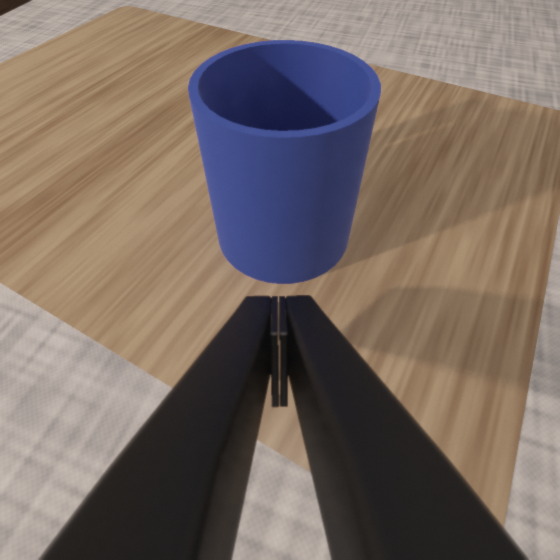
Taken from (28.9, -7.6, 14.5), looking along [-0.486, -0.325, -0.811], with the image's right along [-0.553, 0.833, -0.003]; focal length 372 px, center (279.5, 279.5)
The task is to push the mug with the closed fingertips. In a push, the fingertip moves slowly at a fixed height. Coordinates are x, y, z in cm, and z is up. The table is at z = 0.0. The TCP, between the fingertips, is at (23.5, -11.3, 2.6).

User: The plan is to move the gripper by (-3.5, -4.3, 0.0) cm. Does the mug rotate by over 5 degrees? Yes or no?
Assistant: Yes
